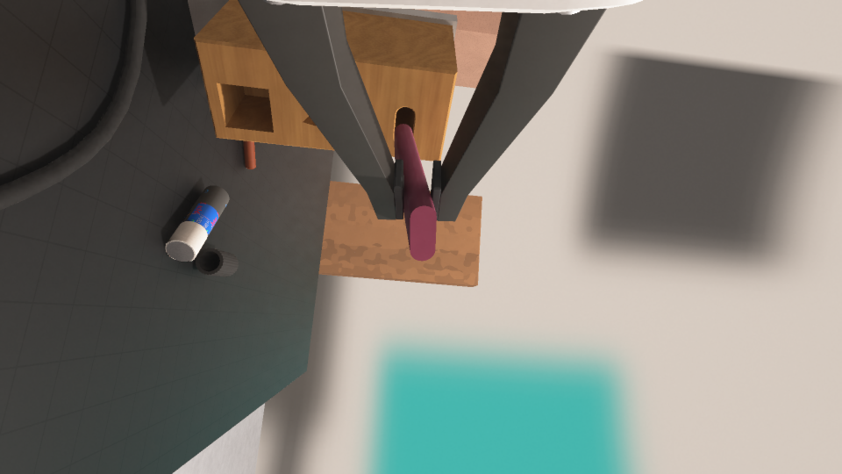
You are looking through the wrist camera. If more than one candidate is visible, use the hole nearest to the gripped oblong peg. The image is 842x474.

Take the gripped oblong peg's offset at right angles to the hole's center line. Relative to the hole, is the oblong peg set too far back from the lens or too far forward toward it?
Too far back from the lens, 1.7 mm.
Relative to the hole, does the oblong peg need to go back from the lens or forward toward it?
Forward toward the lens, 1.7 mm.
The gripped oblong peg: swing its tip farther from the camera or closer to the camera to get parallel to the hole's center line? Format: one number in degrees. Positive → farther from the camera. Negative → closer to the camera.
-14
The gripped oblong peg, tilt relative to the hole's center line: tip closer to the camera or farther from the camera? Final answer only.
Farther
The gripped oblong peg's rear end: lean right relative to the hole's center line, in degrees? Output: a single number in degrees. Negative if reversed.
6
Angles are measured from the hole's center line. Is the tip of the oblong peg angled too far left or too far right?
Too far left
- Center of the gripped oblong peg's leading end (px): [403, 145]
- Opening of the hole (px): [404, 126]
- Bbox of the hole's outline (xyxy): [394, 107, 414, 145]
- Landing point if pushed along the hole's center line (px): [404, 130]
